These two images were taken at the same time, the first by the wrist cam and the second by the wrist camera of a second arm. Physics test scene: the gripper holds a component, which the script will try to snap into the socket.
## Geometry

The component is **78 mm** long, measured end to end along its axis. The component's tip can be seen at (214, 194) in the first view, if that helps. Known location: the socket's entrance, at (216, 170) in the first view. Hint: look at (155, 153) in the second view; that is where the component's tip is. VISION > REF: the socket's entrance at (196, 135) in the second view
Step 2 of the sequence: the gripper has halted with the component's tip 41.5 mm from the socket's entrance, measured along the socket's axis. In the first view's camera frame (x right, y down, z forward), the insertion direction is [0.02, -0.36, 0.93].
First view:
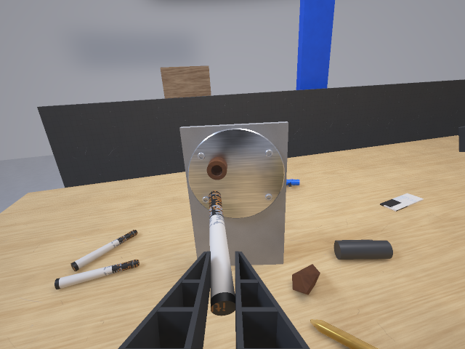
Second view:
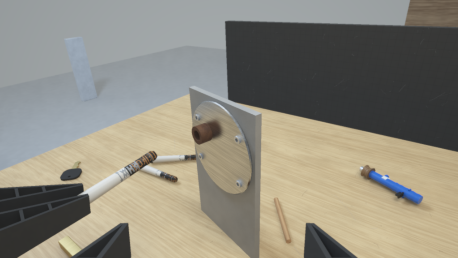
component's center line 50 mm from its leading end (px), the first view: (219, 252)
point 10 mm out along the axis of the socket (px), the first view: (215, 174)
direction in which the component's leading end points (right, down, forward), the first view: [-0.11, -0.51, 0.85]
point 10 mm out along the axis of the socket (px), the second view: (187, 139)
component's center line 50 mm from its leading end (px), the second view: (98, 190)
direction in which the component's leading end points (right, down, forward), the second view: [0.69, -0.48, 0.54]
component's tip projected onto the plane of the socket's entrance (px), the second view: (197, 138)
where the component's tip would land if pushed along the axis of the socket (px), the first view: (218, 172)

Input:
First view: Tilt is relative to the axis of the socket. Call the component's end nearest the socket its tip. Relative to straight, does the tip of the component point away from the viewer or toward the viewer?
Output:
toward

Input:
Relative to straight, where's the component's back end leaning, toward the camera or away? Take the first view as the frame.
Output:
It's leaning away from the camera.

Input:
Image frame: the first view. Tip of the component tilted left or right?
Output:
Left

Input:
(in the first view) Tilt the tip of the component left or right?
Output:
Right

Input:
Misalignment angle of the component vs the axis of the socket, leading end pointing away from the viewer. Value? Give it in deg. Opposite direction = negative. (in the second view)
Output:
1
